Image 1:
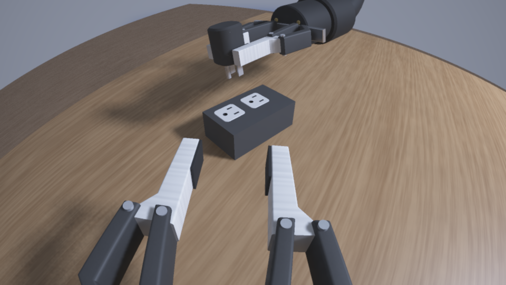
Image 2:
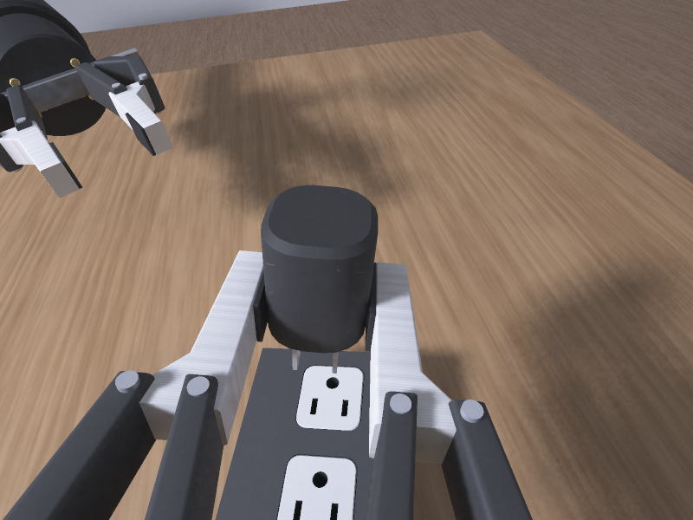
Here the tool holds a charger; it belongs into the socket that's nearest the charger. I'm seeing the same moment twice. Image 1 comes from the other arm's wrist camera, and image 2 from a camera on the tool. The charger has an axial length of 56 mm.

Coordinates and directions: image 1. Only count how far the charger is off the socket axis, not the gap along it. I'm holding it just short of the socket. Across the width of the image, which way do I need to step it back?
To the left.

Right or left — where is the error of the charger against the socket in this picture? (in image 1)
Right

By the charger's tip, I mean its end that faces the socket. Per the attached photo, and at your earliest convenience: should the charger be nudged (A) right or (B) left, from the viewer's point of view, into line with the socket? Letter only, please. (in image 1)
B

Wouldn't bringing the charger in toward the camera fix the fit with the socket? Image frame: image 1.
Yes

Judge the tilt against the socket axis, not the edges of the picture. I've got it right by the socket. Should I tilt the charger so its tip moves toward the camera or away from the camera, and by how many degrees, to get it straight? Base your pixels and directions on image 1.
Tip away from the camera, 2.6°

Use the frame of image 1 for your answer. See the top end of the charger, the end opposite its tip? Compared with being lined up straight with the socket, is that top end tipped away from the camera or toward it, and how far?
Away from the camera, 2.6 degrees.

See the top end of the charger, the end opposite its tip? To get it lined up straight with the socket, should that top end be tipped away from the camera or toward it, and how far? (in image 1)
Toward the camera, 2.6 degrees.

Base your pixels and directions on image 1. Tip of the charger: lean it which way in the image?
Left

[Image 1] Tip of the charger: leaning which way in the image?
Right
